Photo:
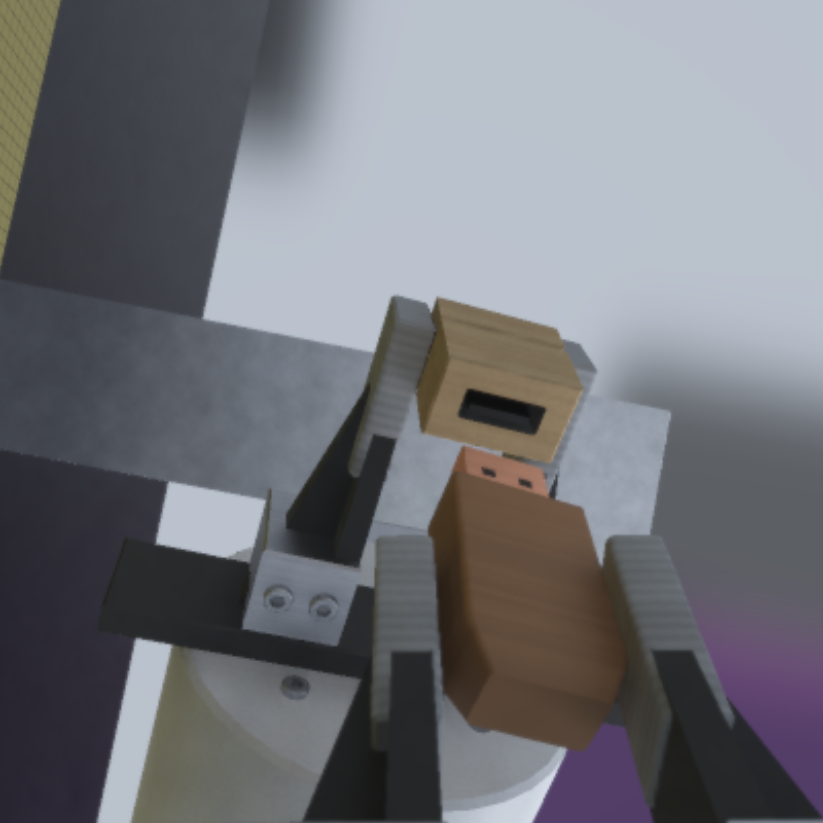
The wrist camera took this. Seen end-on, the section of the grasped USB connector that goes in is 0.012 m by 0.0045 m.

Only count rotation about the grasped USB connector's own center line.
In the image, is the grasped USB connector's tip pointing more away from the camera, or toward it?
away
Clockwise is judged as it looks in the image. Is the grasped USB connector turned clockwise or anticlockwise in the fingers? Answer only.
clockwise
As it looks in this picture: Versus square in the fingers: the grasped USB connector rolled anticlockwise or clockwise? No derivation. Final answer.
clockwise
